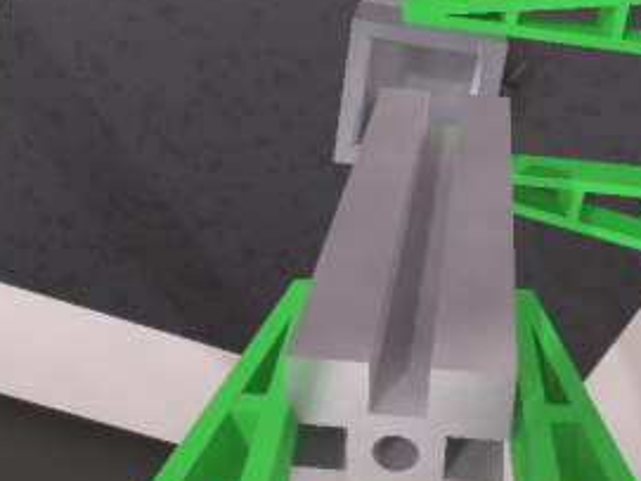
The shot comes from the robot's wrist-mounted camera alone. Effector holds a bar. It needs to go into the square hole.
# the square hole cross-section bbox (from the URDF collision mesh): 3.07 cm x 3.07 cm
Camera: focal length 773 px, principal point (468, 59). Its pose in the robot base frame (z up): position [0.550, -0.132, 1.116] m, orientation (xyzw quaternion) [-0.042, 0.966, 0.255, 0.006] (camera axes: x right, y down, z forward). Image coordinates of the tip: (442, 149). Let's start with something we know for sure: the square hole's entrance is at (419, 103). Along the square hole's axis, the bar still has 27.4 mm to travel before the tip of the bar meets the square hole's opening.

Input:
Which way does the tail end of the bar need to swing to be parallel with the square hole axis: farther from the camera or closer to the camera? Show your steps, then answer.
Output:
Tip at (442, 149)
50 mm back along its center line: (422, 279)
If it were straight, that would be at (441, 267)
The difference has a component of 13.6 px farther from the camera
At about 4.83 px/mm, that's 13.6 / 4.83 = 2.8 mm
Its tail end leans asin(2.8 / 50) = 3° that way, so its tip points closer to the camera
Final answer: Closer

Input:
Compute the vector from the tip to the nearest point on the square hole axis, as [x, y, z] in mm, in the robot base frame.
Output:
[6.4, -0.7, 0.2]

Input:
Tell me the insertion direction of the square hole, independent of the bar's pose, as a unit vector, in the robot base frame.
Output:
[0.05, 0.20, -0.98]

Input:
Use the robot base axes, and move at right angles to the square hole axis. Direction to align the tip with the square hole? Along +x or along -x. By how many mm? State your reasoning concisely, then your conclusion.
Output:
Move right ≈ -6.4 mm, along [-1.00, -0.02, -0.05]
Move farther from the camera ≈ -0.8 mm, along [-0.03, 0.98, 0.20]
x: -6.4 × -1.0 + -0.8 × -0.03 = 6.4 mm
Final answer: 6.4 mm +x

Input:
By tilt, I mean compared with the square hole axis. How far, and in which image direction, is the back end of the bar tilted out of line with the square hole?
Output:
4° to the left

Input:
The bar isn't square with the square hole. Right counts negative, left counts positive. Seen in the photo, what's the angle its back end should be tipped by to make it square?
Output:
-4°

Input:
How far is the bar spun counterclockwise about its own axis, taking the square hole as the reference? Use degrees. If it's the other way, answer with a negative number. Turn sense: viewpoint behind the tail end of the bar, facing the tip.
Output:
6

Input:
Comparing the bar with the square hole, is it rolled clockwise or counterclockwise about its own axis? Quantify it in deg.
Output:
6° counterclockwise
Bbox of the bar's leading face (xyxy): [378, 87, 509, 208]
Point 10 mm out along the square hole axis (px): (417, 117)
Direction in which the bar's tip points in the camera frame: [0.04, -0.36, 0.93]
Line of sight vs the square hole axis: 21°
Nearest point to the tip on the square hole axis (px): (415, 145)
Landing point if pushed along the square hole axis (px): (442, 107)
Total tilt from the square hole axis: 5°
